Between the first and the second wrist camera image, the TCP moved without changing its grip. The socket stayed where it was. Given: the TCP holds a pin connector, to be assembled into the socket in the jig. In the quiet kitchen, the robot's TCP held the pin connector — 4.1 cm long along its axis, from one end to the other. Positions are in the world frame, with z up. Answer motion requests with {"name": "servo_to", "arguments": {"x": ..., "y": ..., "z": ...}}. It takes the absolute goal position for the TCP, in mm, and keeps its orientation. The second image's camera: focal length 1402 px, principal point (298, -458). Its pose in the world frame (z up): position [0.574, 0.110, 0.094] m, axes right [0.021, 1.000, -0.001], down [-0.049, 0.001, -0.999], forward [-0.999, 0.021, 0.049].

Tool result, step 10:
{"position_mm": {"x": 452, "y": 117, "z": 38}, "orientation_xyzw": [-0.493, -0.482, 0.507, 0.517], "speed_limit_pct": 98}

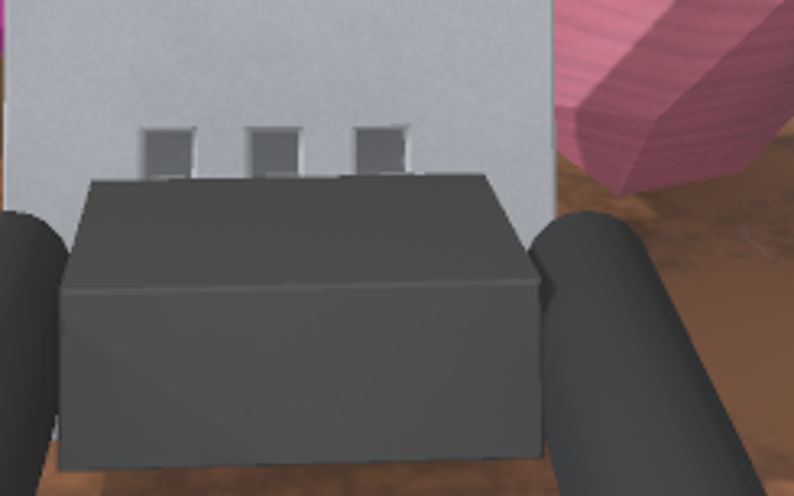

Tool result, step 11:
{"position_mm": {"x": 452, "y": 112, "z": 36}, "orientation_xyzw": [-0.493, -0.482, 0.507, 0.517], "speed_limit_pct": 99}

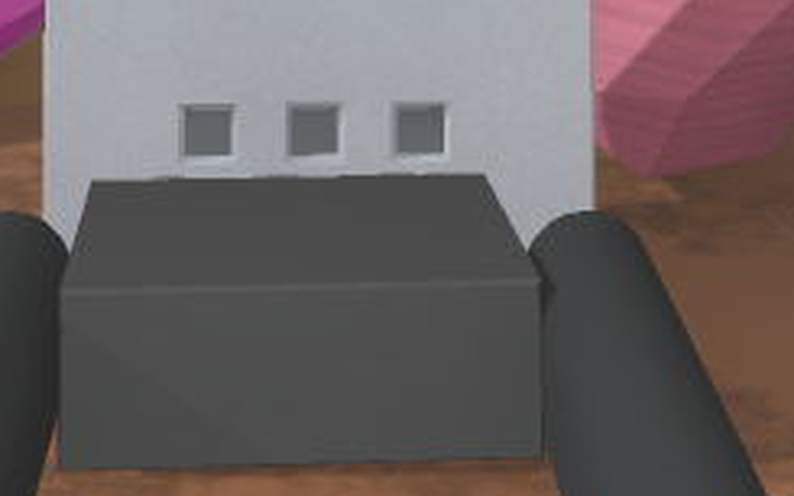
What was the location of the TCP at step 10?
{"x": 452, "y": 117, "z": 38}
